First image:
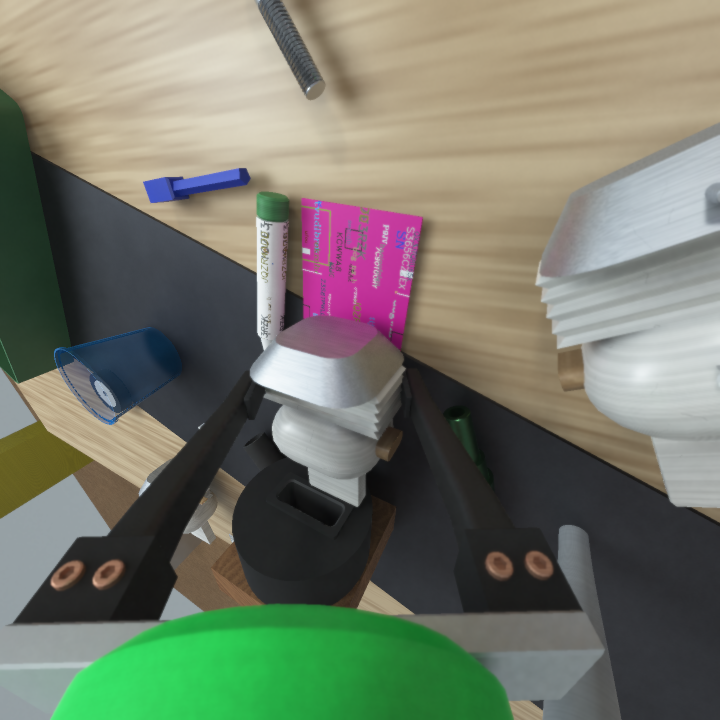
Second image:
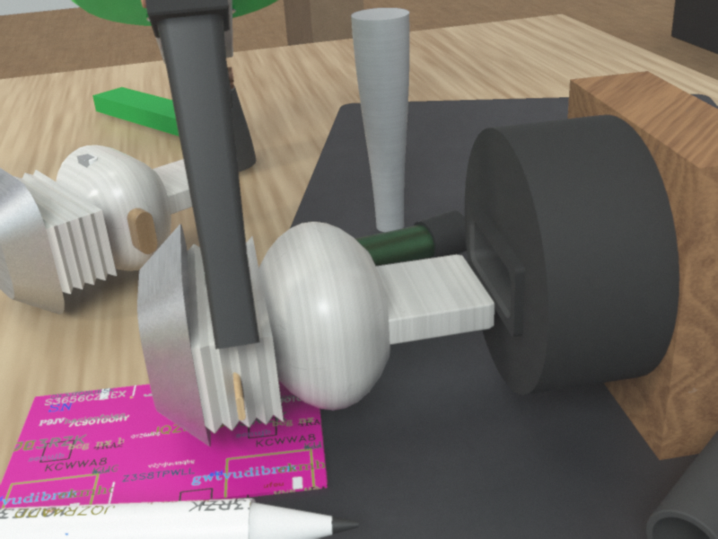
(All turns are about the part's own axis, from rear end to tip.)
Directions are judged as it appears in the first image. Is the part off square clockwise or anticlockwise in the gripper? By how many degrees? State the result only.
Clockwise, 29.1°
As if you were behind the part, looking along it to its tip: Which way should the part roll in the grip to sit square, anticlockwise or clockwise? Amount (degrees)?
Anticlockwise, 29.1°
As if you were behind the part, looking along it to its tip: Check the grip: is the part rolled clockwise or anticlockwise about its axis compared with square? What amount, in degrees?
Clockwise, 29.1°
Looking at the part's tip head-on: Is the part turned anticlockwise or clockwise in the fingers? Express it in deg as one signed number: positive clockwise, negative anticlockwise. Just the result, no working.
-29.1
